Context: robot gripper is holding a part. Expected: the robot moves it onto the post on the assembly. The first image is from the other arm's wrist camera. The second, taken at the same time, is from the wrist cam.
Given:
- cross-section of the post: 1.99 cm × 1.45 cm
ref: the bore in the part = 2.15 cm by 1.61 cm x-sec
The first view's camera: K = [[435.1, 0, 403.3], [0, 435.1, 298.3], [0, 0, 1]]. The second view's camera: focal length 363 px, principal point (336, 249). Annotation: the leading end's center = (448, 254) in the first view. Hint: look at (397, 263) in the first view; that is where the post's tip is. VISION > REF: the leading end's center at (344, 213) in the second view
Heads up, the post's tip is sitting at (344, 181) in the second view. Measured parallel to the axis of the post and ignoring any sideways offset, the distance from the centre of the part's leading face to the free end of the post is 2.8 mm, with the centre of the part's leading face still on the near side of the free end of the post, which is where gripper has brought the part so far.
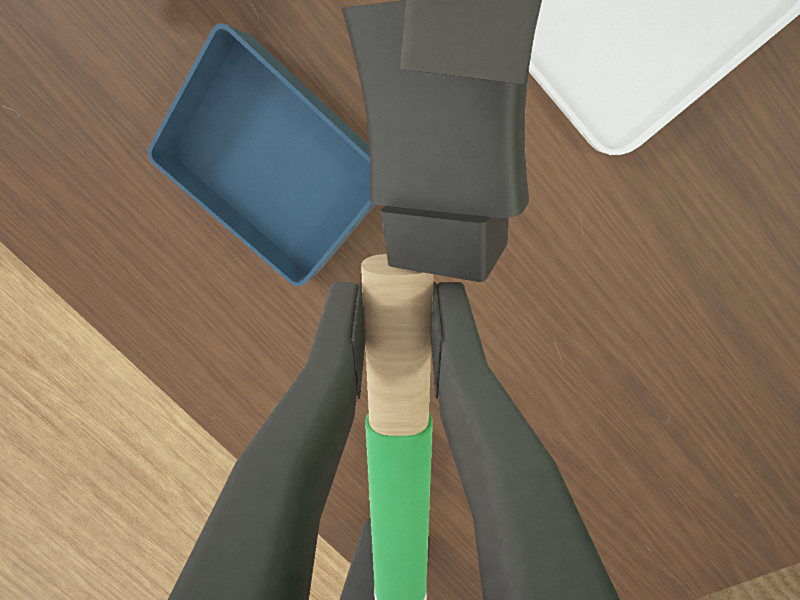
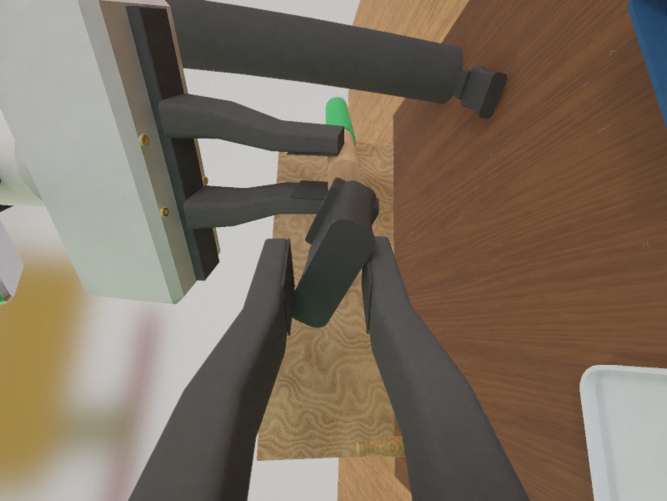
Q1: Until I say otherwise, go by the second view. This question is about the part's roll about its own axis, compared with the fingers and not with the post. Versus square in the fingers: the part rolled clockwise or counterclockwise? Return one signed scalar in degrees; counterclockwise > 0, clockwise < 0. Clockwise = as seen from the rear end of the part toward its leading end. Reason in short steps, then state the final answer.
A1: Across its leading end, its midline runs from (322, 202) to (365, 224)
Square in the fingers, that would run from (320, 212) to (368, 213)
So it's rolled about 27° clockwise
Final answer: -27
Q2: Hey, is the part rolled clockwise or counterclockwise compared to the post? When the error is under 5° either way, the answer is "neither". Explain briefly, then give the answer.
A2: Across its leading end, its midline runs from (322, 202) to (365, 224)
Matched to the post, that would run from (320, 212) to (368, 214)
So it's rolled about 27° clockwise
Final answer: clockwise
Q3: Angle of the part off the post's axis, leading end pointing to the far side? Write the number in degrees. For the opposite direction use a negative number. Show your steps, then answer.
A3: If it were straight, the part would be seen about 26° from end-on
It's seen about 21° from end-on
Its rear end leans 26 - 21 = 5° to the near side, so its leading end points to the far side
Final answer: +5
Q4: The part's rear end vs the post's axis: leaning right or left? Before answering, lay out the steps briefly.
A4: Leading end at (344, 213)
50 mm back along its center line: (331, 266)
If it were straight, that would be at (350, 278)
The difference has a component of 17.0 px left
At about 3.03 px/mm, that's 17.0 / 3.03 = 5.6 mm
Its rear end leans asin(5.6 / 50) = 6° that way, so its leading end points right
Final answer: left
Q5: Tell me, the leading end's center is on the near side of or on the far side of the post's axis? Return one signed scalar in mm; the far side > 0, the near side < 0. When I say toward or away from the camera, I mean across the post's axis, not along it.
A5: +13.7
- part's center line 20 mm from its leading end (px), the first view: (445, 182)
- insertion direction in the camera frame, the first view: [0.00, 0.89, 0.46]
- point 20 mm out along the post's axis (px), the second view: (346, 200)
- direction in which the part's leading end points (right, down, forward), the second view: [0.10, -0.43, 0.90]
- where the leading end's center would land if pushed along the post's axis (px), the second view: (343, 210)
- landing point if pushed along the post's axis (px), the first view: (448, 264)
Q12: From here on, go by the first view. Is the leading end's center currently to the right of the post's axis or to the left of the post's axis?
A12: right
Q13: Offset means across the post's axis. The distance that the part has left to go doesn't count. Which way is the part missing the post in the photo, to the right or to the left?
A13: It's missing it to the right.
